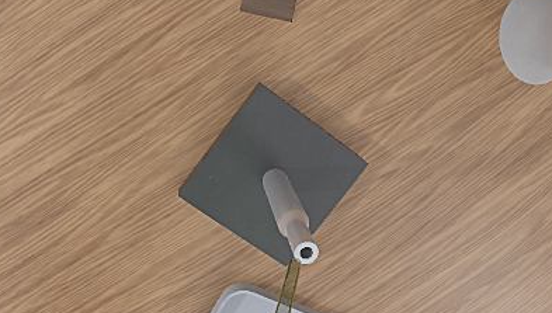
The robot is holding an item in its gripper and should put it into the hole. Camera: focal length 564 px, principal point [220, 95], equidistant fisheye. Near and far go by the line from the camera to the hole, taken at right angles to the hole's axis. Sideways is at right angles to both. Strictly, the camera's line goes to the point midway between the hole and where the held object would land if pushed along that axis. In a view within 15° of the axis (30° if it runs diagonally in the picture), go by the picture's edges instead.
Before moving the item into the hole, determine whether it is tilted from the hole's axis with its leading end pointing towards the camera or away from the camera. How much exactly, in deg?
Away, 10°
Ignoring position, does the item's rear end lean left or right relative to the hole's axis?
Left
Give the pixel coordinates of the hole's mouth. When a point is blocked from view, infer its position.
[306, 253]
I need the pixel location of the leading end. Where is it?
[295, 263]
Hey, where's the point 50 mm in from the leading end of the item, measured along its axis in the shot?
[284, 306]
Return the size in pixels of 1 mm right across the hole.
2.0
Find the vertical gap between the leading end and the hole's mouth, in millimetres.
10.3 mm
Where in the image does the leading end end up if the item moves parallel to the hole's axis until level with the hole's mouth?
[292, 254]
